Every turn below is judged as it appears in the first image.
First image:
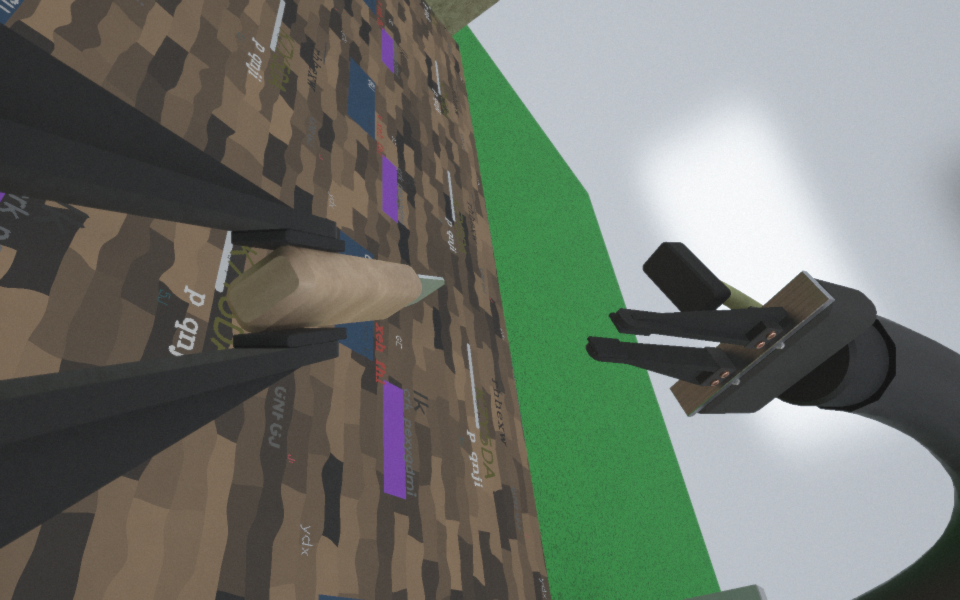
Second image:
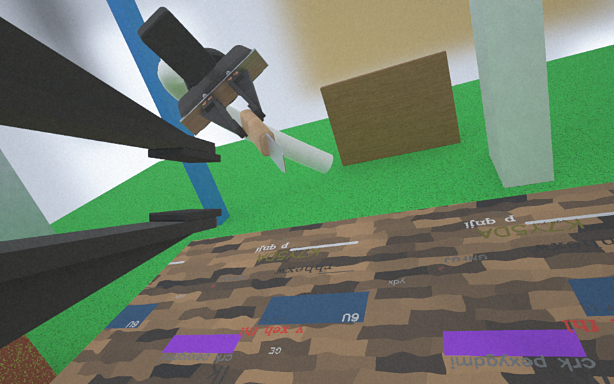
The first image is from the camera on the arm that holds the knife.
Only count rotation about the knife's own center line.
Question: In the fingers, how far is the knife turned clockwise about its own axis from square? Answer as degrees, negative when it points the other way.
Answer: -31

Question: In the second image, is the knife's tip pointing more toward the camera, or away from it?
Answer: Toward
